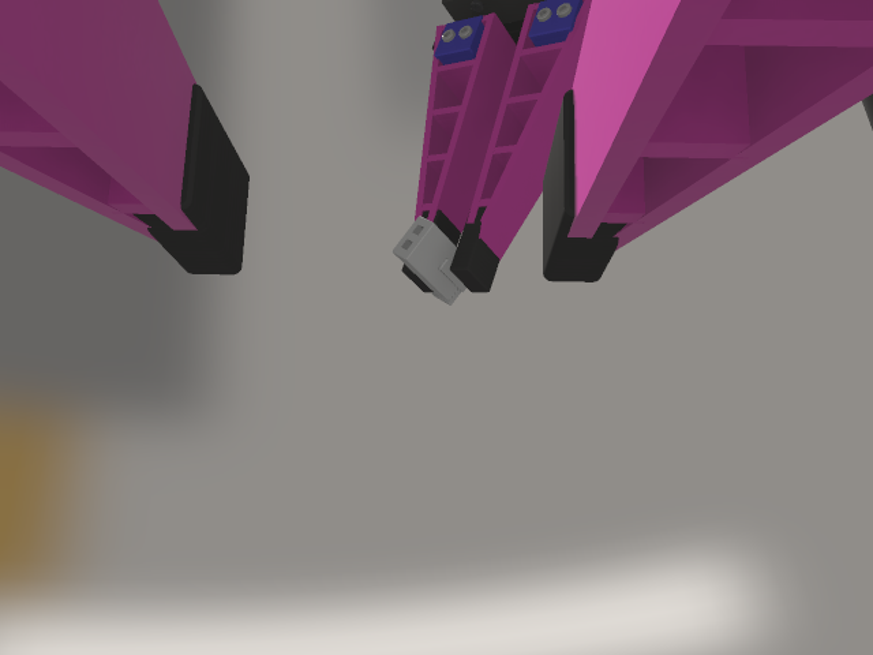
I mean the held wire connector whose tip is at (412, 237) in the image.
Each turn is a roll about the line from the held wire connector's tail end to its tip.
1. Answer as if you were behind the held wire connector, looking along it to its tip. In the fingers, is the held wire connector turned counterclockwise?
yes
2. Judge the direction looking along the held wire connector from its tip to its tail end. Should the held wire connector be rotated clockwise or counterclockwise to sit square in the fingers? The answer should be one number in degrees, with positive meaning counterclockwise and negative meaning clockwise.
24
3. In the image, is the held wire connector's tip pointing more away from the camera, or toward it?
toward
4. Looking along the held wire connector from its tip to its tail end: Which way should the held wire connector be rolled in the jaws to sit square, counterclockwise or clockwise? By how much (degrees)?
24° counterclockwise
